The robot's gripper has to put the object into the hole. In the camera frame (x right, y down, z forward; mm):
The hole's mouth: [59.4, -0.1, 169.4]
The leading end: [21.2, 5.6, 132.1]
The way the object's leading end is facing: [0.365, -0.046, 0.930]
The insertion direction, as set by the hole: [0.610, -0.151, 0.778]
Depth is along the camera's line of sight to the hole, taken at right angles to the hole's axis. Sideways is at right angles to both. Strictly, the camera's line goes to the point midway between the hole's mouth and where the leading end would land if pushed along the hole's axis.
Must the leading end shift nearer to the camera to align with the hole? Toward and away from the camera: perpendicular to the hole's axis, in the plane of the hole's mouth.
Yes
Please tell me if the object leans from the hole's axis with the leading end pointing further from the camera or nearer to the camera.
Further
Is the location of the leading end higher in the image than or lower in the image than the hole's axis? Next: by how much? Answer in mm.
Higher, 5 mm
